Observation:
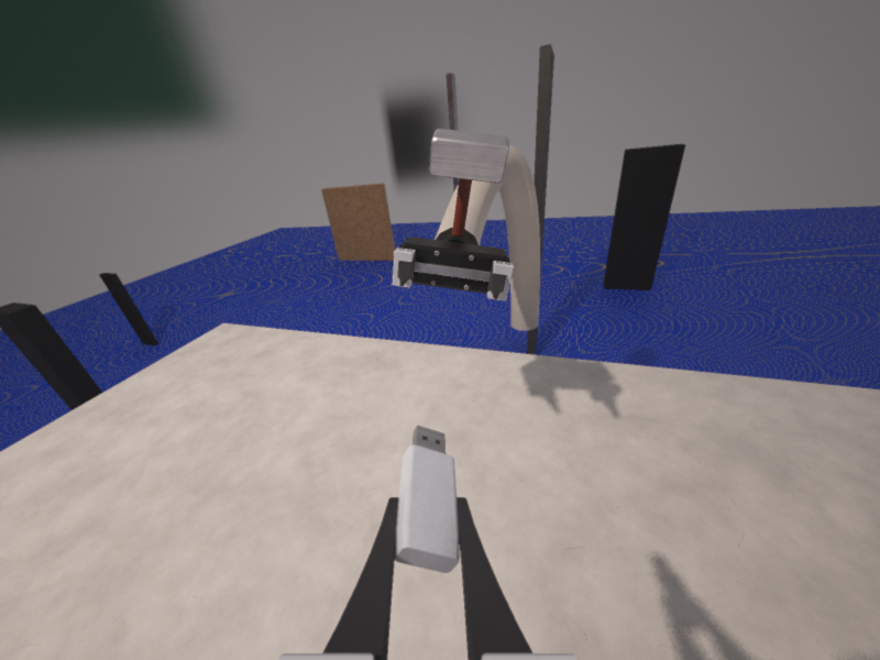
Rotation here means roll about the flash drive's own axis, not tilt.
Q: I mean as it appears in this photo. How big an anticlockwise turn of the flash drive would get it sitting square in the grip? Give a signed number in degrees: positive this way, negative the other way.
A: 23
